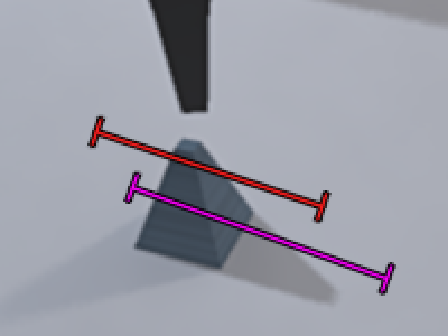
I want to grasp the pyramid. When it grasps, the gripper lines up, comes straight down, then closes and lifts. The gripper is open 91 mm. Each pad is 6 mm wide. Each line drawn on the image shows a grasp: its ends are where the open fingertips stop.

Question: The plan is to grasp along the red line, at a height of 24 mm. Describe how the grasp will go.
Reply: It's held firmly, and lifts cleanly.
